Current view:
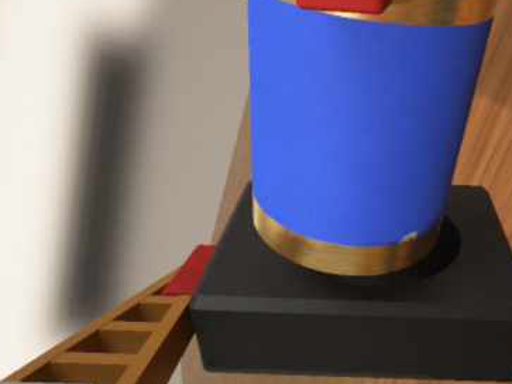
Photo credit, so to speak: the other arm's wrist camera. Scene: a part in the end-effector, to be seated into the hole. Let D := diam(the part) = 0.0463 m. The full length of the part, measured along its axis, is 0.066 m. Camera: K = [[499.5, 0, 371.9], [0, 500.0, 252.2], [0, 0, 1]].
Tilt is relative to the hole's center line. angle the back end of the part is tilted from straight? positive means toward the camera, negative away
+3.7°
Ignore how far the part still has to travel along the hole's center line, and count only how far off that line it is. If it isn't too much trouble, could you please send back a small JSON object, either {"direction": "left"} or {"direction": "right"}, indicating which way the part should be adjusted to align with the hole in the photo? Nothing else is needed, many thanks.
{"direction": "right"}
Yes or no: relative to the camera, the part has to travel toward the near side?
No
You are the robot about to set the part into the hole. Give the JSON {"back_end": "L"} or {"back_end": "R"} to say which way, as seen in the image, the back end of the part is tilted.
{"back_end": "R"}
